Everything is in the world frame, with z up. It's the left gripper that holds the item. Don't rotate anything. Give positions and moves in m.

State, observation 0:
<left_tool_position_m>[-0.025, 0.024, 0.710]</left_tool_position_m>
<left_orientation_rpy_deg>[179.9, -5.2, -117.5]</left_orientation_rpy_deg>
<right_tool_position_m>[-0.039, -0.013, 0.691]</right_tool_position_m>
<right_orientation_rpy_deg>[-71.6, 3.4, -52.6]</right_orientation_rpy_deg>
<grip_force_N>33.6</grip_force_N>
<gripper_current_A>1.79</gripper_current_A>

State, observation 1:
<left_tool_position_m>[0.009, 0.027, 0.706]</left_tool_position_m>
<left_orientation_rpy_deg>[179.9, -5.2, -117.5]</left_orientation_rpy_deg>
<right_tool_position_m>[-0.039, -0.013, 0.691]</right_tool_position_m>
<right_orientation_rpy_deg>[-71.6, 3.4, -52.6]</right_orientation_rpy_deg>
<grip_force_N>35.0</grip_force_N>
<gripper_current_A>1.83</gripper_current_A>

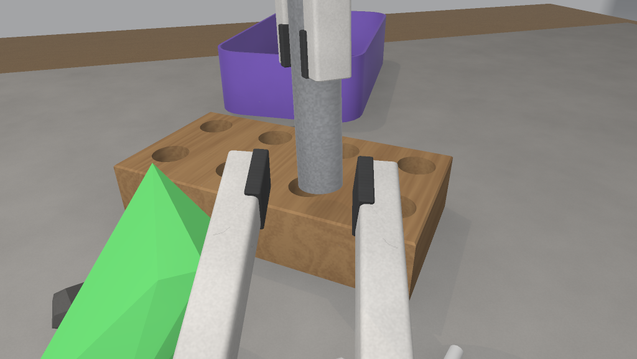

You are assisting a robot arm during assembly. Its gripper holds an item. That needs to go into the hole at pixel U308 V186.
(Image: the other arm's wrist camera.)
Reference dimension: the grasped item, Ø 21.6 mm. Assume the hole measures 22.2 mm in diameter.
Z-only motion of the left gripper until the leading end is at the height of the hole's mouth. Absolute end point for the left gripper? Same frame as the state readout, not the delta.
[0.009, 0.027, 0.694]

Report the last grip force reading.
35.0 N

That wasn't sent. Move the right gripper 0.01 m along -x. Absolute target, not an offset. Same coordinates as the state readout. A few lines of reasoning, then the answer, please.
Now at [-0.039, -0.013, 0.691]
Move by [-0.010, 0.000, 0.000]
x: -0.039 - 0.010 = -0.049
y: -0.013 + 0.000 = -0.013
z: 0.691 + 0.000 = 0.691
So: [-0.049, -0.013, 0.691]
